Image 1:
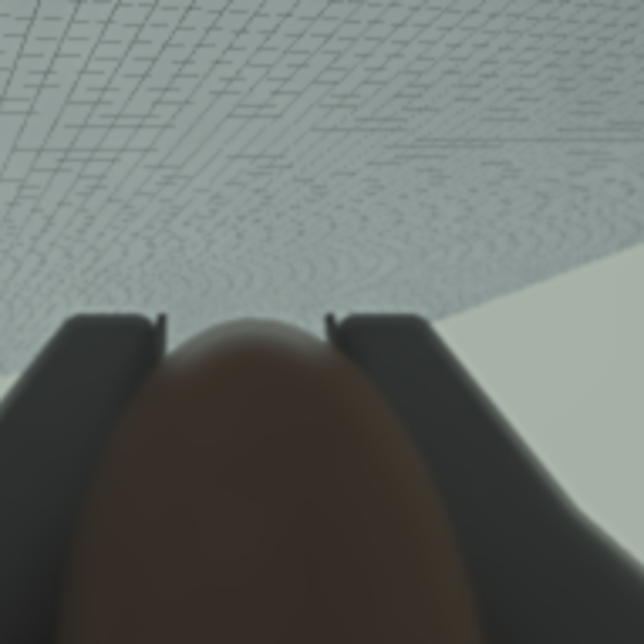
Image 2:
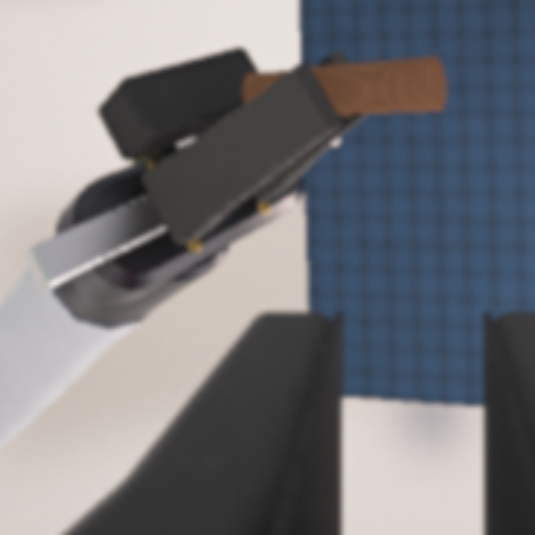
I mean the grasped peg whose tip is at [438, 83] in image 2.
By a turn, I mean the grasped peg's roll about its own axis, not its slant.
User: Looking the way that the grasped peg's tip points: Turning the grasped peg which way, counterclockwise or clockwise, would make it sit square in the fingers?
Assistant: Clockwise

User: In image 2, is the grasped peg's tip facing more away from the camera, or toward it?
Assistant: Toward

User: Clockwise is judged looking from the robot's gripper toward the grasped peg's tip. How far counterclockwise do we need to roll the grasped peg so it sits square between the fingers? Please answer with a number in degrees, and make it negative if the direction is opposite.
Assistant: -5
